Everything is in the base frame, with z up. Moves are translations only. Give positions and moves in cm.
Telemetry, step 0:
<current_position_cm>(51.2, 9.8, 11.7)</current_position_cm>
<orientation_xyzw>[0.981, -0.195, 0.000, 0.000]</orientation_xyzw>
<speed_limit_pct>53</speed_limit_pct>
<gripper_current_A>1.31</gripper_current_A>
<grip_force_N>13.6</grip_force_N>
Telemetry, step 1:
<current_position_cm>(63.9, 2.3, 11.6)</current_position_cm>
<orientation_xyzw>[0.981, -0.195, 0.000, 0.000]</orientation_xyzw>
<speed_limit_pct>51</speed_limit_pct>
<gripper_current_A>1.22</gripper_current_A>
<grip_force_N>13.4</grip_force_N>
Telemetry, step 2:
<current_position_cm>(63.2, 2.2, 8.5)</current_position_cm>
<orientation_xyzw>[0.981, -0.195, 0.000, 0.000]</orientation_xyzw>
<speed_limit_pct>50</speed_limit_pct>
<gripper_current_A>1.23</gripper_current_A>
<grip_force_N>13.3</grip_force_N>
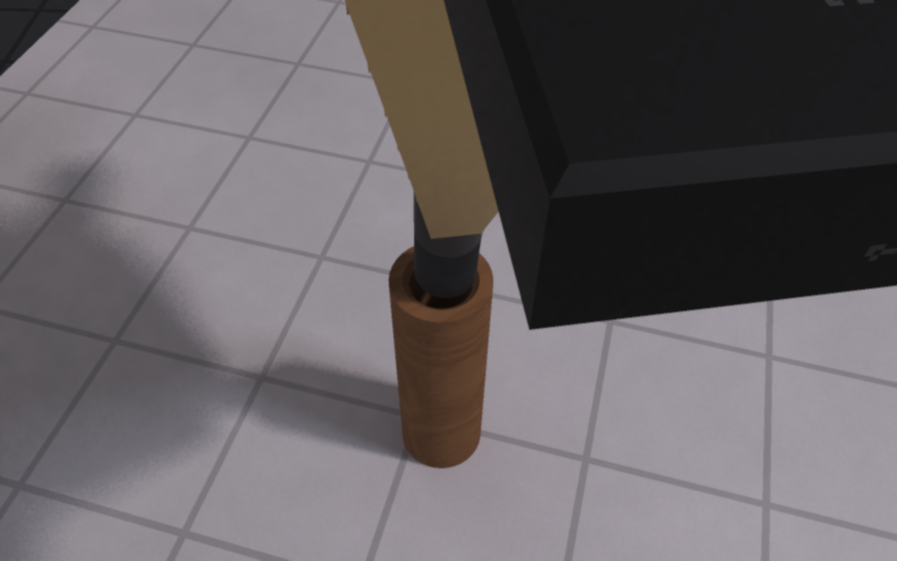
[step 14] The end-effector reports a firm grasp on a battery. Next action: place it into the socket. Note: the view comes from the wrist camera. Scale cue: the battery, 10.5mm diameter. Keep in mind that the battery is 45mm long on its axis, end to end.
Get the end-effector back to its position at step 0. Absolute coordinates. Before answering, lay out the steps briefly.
Now at (63.2, 2.2, 8.5)
Move by (-12.0, 7.6, 3.2)
x: 63.2 - 12.0 = 51.2
y: 2.2 + 7.6 = 9.8
z: 8.5 + 3.2 = 11.7
Answer: (51.2, 9.8, 11.7)
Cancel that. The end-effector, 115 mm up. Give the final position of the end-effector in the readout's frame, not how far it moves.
(63.2, 2.2, 20.0)
